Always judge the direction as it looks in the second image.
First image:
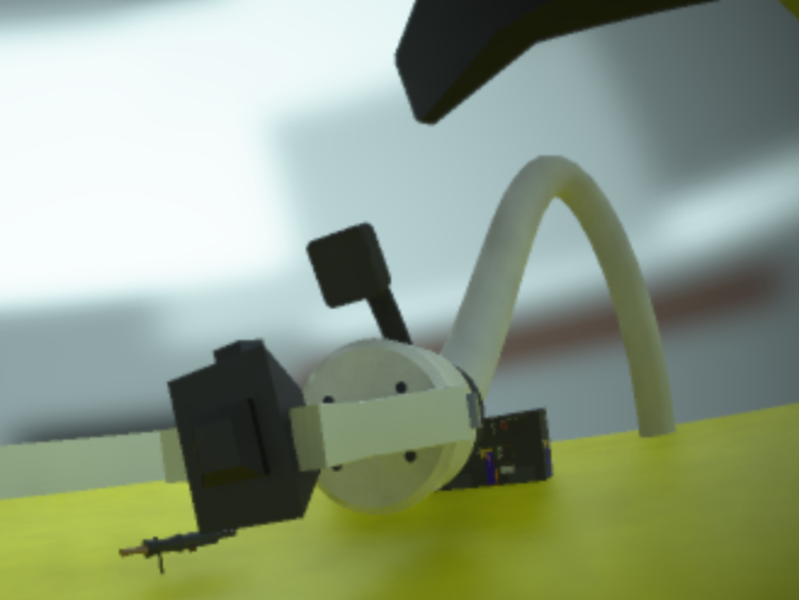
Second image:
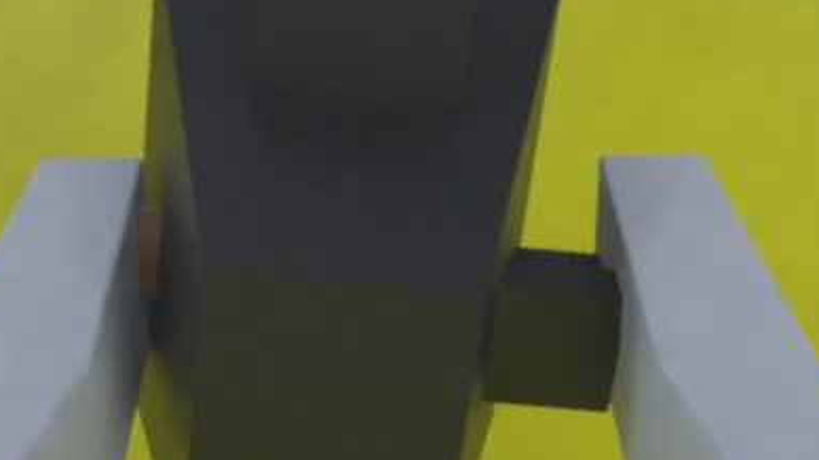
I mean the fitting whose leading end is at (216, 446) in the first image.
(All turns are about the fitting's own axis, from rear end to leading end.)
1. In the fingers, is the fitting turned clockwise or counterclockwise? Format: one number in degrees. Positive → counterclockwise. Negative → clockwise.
-6.4
